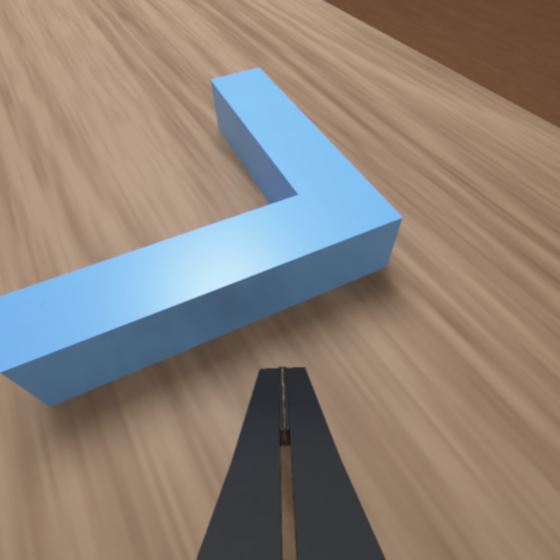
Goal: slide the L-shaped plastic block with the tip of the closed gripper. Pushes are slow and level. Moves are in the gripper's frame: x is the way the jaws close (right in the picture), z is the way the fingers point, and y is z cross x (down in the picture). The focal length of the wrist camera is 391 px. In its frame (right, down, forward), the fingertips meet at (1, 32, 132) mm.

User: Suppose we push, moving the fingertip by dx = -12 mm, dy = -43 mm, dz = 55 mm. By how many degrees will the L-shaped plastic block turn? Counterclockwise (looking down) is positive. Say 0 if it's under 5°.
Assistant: 0

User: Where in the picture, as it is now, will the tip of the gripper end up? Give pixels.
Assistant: (251, 225)

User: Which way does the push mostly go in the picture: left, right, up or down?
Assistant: up
